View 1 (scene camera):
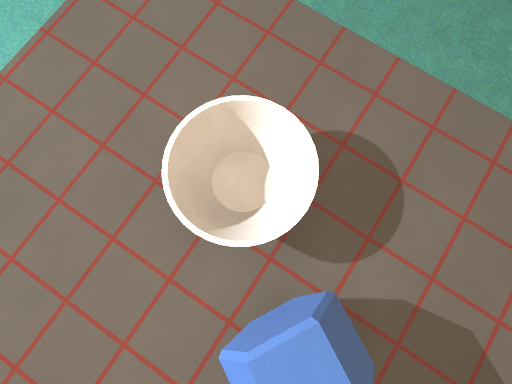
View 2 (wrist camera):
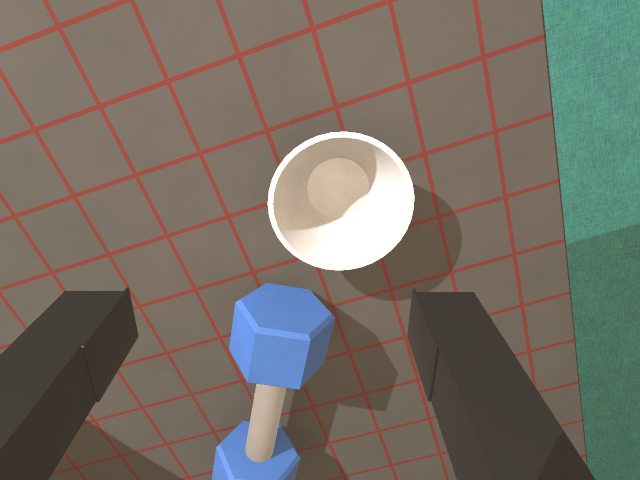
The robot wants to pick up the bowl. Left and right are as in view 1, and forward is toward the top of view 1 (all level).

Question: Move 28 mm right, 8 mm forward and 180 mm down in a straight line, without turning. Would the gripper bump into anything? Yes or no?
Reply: Yes
